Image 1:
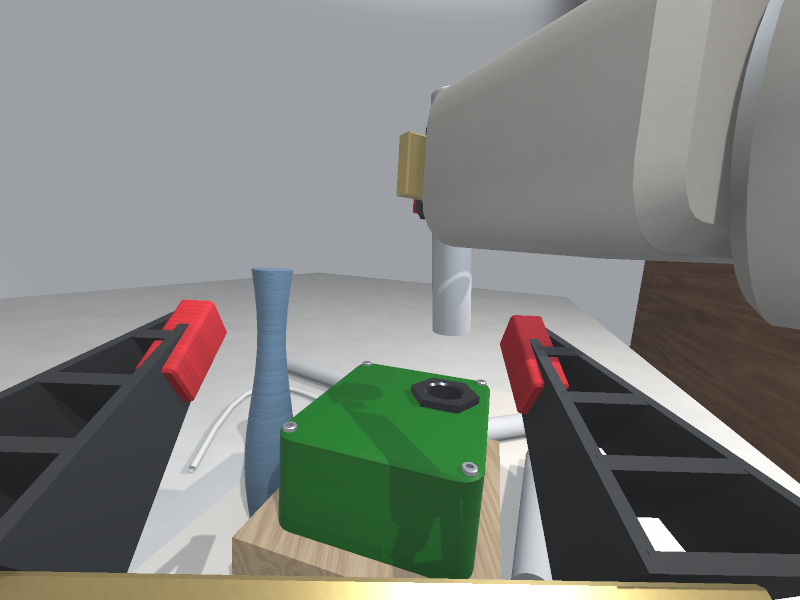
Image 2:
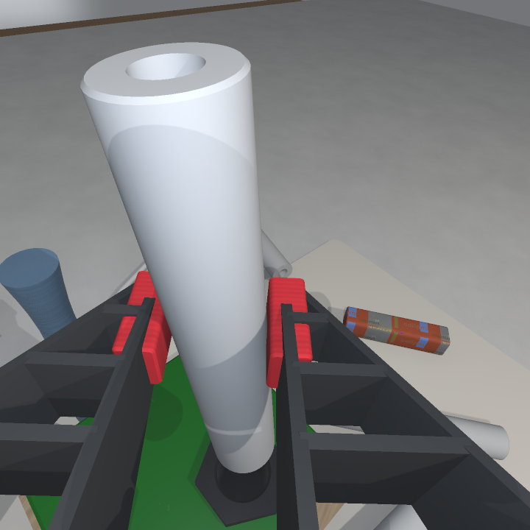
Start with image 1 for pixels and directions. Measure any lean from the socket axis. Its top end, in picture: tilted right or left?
left

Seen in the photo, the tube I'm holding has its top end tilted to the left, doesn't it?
Yes

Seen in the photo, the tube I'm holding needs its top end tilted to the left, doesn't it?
No

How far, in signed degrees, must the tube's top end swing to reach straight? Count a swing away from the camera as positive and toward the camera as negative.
+4°

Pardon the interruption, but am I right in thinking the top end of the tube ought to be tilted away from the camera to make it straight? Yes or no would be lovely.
Yes

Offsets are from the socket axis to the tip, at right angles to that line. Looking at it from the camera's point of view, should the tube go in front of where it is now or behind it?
behind

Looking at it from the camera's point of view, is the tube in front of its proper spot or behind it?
front
